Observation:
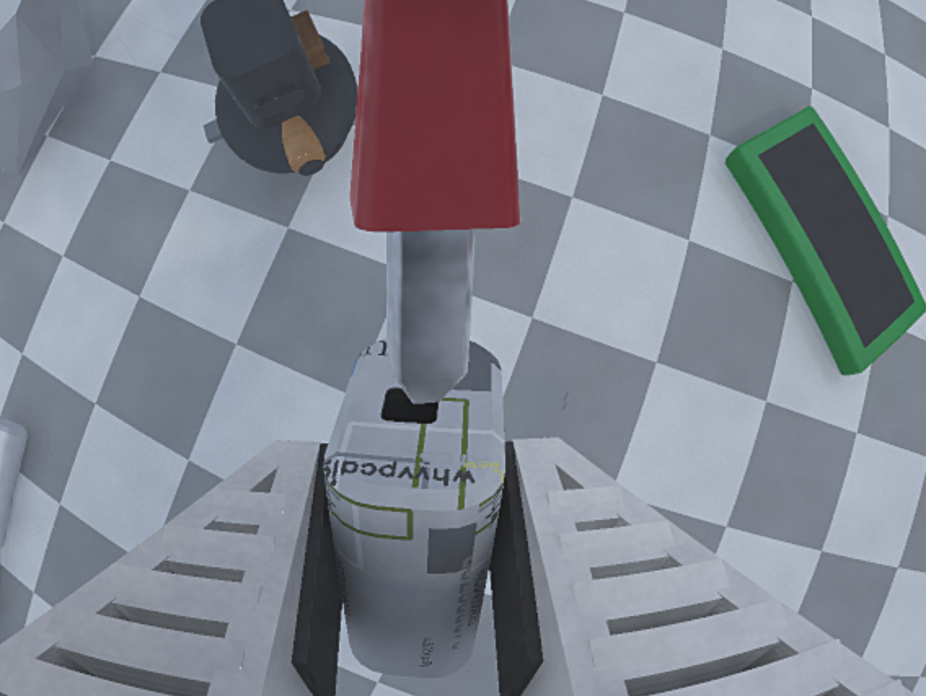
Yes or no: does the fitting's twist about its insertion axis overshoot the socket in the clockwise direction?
No
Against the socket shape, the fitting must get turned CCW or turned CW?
CW
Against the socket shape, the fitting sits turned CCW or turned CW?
CCW
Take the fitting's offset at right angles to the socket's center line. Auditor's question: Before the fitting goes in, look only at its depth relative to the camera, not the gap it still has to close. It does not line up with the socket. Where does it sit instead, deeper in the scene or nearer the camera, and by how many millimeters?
Nearer the camera, 11.8 mm
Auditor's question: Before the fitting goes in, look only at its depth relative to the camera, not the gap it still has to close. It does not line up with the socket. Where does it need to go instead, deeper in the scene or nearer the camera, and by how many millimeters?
Deeper in the scene, 11.8 mm
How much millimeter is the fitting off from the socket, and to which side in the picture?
1.1 mm to the right
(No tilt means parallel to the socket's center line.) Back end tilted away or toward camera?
away
